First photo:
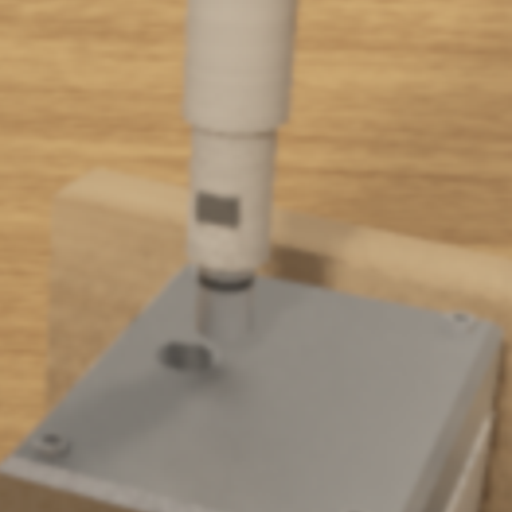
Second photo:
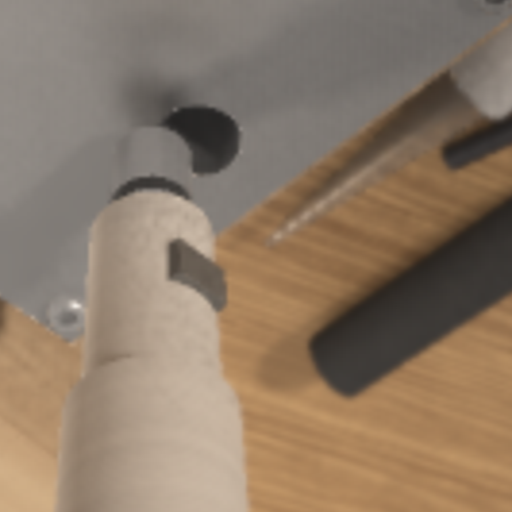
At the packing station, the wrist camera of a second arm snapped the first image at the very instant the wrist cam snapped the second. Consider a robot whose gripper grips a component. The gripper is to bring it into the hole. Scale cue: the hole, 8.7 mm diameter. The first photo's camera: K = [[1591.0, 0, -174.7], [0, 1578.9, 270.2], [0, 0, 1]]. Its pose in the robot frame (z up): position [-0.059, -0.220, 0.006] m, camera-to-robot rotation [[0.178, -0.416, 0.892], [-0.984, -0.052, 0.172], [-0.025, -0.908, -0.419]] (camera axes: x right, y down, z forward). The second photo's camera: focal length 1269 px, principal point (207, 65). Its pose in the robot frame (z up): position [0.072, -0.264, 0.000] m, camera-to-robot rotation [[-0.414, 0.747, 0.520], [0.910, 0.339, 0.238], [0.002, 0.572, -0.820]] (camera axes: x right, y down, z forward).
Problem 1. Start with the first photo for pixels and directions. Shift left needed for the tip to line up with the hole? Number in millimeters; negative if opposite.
4.7
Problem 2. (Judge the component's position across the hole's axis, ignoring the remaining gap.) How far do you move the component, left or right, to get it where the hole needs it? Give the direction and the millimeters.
4.7 mm left
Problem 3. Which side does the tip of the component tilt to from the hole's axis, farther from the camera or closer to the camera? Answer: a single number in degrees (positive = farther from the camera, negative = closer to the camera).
1.4
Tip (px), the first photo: (223, 329)
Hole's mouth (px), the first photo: (186, 355)
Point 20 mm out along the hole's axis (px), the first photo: (196, 225)
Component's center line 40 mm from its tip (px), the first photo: (239, 56)
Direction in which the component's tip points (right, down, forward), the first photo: [0.06, 0.90, 0.43]
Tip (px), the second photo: (151, 156)
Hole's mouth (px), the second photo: (198, 141)
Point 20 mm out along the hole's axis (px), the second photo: (197, 283)
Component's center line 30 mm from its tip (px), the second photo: (151, 397)
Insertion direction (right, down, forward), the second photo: [0.00, -0.57, 0.82]
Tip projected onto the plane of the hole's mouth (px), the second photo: (153, 129)
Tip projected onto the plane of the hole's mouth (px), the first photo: (220, 356)
